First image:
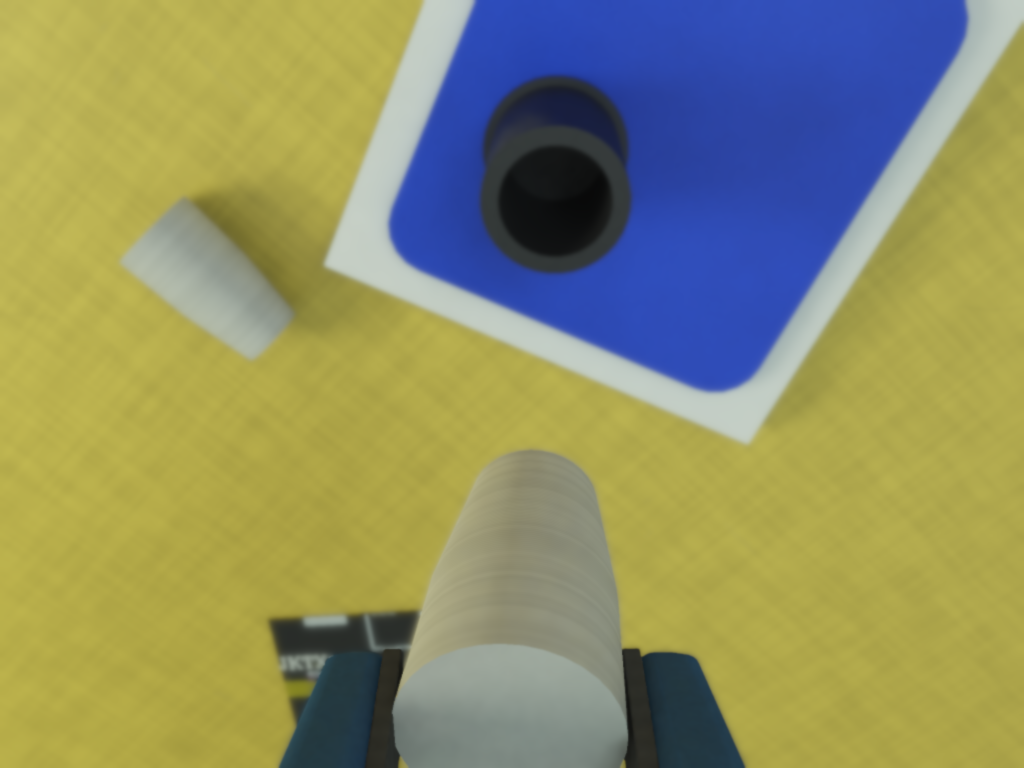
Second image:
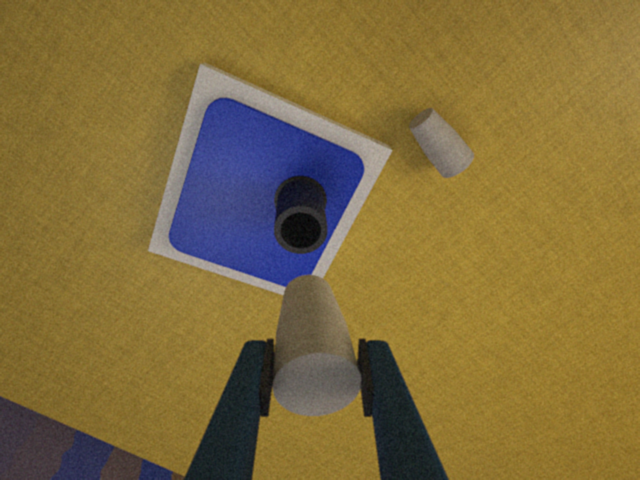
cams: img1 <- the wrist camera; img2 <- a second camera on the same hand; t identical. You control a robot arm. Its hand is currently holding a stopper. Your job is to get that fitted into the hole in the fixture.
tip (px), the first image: [534, 503]
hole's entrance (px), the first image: [555, 202]
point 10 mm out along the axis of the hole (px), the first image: [555, 218]
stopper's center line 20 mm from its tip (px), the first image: [522, 607]
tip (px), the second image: [307, 294]
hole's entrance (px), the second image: [300, 230]
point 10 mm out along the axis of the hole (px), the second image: [300, 240]
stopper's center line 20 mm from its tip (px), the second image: [312, 335]
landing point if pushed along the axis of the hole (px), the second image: [304, 202]
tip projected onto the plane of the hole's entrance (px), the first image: [541, 284]
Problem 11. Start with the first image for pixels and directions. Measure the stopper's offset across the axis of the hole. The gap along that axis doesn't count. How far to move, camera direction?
16.4 mm toward the camera.
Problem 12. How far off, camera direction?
16.4 mm too far from the camera.
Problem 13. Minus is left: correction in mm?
2.3 mm
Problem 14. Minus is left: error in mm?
-2.3 mm
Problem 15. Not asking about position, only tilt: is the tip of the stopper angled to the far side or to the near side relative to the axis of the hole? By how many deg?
1° to the near side
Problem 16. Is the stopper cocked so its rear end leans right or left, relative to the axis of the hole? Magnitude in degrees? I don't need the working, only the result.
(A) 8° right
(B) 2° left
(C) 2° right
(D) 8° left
B
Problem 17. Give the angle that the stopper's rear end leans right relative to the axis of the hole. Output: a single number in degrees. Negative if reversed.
-2
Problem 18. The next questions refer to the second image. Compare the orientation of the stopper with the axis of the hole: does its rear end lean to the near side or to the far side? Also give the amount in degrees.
1° to the near side
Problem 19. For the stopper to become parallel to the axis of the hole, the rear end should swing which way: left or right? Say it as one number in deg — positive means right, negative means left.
-2
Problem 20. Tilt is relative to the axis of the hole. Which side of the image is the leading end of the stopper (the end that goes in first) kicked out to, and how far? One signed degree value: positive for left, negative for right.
2°
